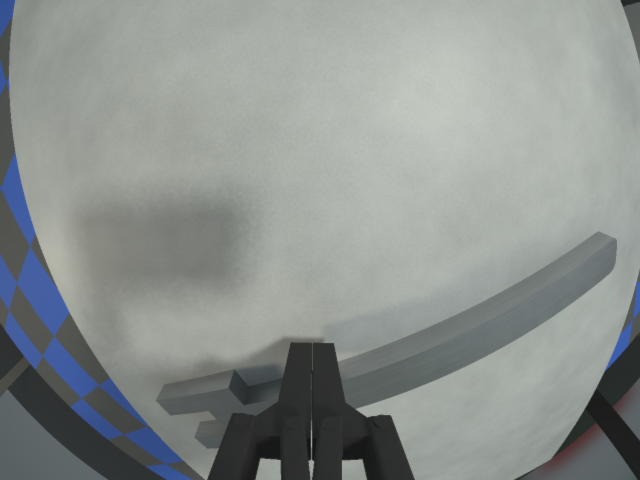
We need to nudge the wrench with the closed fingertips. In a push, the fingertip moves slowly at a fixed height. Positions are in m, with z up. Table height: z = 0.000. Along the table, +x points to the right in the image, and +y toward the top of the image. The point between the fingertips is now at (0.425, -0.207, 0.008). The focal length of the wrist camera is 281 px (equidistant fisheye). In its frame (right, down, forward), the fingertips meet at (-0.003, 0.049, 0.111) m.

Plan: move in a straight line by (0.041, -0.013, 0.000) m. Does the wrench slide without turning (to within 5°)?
Yes.
